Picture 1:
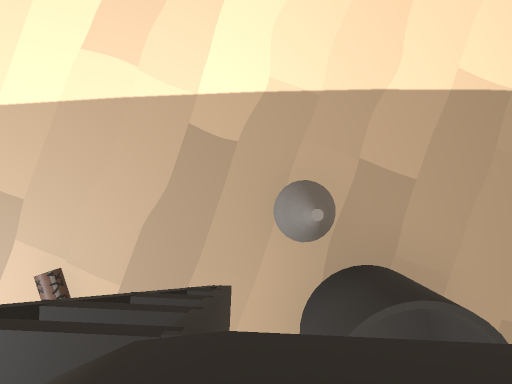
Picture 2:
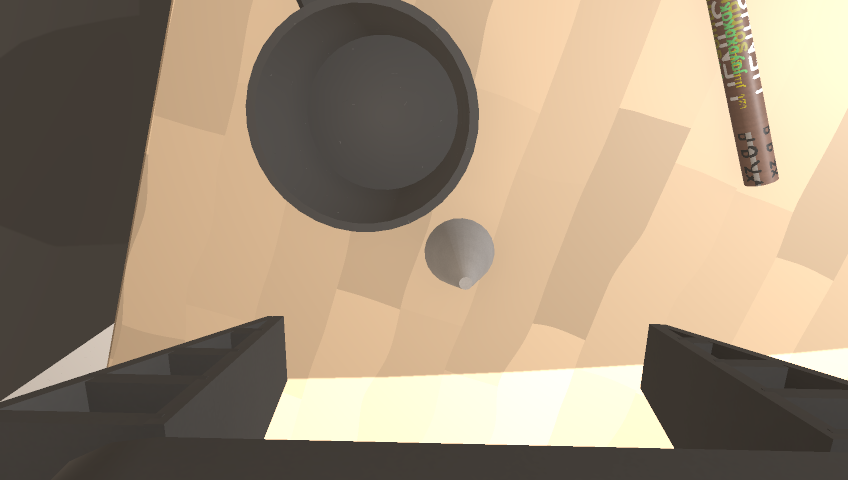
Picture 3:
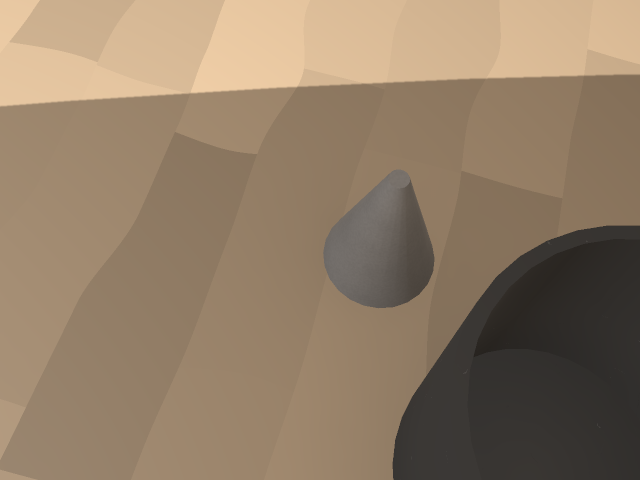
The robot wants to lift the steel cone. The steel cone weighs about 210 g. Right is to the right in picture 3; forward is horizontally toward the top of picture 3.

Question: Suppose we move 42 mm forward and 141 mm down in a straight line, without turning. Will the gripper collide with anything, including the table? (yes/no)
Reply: no
